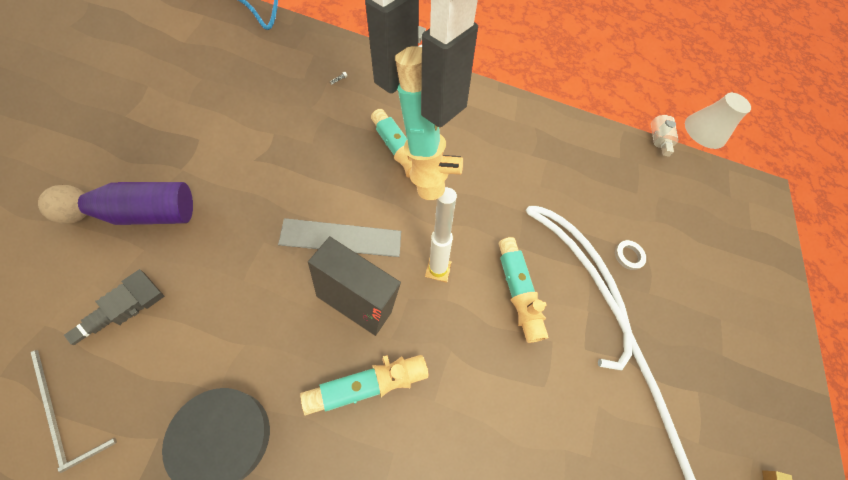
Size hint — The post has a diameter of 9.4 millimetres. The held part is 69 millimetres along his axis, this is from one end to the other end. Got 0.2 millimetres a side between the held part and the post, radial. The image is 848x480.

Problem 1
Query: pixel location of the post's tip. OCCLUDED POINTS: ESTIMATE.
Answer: [446, 195]

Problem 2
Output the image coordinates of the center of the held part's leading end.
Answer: [431, 189]

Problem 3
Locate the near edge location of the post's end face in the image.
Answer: [446, 203]

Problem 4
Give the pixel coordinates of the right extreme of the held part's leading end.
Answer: [445, 189]

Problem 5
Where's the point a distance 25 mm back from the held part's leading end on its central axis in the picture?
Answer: [425, 151]

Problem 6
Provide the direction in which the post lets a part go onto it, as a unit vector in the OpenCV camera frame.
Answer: [-0.01, 0.48, 0.88]

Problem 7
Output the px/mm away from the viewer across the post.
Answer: 1.7

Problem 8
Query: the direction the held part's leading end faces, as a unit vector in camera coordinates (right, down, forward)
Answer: [0.11, 0.57, 0.81]

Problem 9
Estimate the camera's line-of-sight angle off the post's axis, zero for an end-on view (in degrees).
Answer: 34.7

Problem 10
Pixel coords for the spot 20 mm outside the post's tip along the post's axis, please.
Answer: [449, 169]

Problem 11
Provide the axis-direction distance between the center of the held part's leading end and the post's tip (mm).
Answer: 1

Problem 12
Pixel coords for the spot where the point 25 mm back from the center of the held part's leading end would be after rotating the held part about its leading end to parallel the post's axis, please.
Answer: [433, 155]

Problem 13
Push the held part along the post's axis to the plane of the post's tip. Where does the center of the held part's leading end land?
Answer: [431, 191]

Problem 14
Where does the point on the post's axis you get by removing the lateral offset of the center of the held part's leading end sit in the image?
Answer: [447, 194]

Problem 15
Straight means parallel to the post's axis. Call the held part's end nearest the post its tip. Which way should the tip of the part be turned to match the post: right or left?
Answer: Left

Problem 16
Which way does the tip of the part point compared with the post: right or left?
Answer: Right

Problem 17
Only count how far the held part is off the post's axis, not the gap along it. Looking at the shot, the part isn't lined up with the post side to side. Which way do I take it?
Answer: Right

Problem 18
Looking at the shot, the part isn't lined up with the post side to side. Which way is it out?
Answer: Left

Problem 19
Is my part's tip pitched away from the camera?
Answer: No.

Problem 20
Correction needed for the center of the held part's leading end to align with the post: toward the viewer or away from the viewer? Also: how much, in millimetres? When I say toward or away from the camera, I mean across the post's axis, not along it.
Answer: 2 mm toward

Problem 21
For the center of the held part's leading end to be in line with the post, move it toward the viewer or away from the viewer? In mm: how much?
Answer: 2 mm toward
